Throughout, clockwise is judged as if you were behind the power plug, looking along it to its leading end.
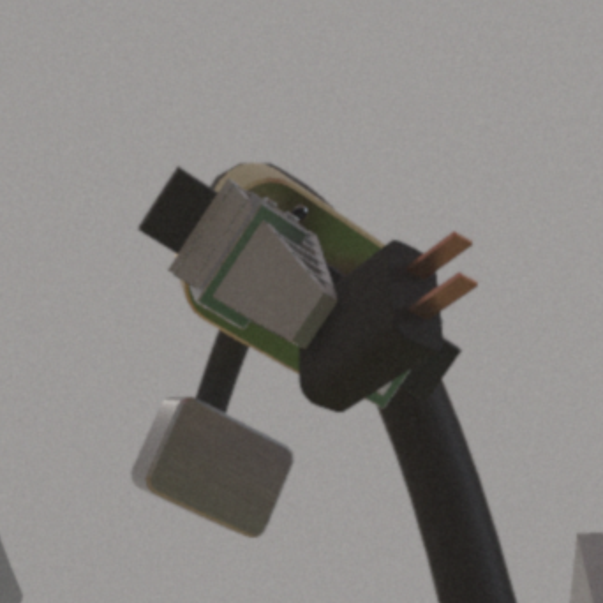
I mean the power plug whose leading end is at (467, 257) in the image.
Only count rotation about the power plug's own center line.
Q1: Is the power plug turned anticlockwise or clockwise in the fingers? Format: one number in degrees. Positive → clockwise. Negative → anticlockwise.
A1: 10.3
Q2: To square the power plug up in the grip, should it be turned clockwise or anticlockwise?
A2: anticlockwise
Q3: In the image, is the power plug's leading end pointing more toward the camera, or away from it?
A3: toward
